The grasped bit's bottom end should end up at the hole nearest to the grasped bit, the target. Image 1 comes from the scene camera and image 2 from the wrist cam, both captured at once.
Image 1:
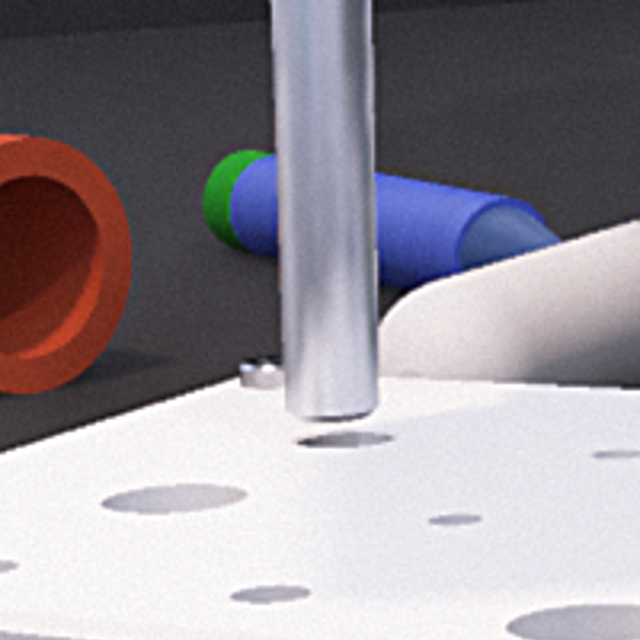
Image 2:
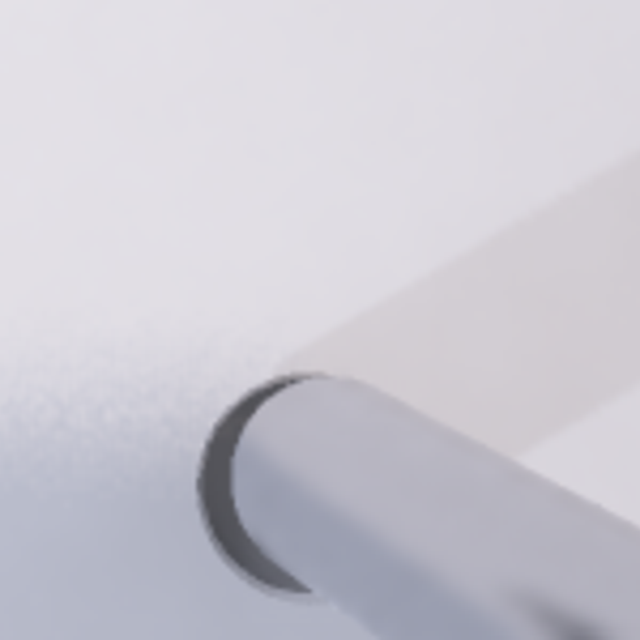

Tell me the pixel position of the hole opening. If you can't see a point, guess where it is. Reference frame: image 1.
(345, 437)
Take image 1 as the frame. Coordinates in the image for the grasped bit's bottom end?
(332, 416)
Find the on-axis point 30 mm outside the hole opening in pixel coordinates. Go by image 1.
(331, 28)
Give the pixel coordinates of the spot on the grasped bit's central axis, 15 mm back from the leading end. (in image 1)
(327, 215)
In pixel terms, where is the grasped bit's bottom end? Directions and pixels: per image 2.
(324, 474)
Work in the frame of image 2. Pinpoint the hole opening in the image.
(310, 488)
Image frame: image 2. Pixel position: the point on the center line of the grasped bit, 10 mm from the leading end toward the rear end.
(451, 553)
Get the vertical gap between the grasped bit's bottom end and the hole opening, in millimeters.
1.7
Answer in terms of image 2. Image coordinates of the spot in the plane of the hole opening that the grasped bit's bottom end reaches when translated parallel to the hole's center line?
(306, 463)
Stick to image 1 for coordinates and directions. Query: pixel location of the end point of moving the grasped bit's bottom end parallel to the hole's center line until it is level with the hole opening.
(333, 438)
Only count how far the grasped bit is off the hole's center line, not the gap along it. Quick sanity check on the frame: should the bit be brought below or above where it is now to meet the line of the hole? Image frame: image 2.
Below
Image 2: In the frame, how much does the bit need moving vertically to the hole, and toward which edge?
0.9 mm, toward the bottom edge
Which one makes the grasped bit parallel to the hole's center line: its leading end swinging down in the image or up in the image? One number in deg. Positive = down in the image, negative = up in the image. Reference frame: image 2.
0
